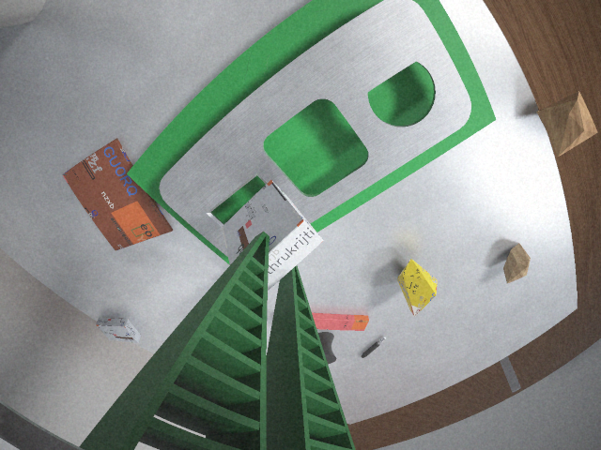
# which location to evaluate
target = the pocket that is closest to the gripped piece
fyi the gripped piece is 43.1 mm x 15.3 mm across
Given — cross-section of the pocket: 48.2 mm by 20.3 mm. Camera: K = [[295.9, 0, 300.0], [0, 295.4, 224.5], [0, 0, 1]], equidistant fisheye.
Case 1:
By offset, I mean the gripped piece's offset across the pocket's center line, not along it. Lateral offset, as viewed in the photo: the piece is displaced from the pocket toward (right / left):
Right
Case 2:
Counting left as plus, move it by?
9.1 mm
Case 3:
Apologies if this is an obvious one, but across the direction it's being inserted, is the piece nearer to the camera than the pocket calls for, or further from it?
nearer
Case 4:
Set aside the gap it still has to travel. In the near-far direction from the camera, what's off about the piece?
It's too near the camera.
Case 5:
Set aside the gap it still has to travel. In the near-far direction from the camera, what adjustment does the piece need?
Move it farther from the camera.
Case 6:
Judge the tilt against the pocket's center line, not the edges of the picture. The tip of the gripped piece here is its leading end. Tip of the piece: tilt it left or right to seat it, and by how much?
Right by 14.1°
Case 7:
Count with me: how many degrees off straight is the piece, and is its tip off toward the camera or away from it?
14.6 degrees, away from the camera.
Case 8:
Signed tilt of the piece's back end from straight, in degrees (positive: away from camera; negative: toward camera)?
-14.6°
